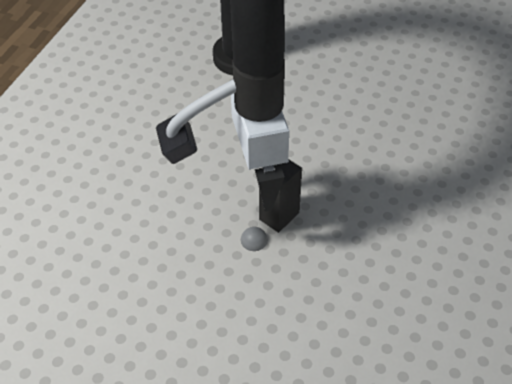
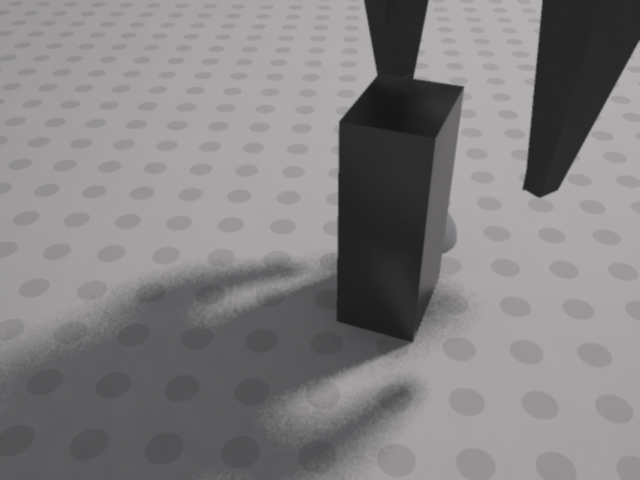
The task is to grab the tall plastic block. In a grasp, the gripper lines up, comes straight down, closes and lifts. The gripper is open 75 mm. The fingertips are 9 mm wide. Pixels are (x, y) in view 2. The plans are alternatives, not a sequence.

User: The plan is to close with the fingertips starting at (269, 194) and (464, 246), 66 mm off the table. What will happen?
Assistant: The fingers miss it, and close on air.

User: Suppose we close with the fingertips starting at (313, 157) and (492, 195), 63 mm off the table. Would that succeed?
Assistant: Yes.

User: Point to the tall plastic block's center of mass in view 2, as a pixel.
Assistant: (396, 211)
